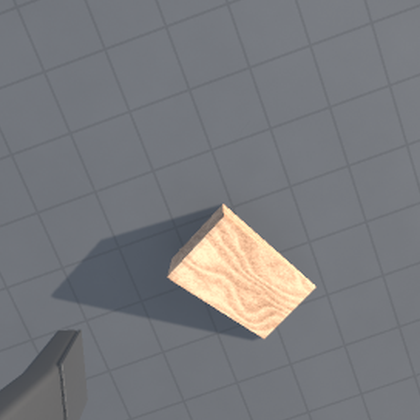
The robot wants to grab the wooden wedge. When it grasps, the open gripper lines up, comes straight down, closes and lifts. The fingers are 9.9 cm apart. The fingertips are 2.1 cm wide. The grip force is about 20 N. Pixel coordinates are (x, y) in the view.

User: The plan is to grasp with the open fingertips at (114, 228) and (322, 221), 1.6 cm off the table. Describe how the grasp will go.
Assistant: It slips out as the fingers close.
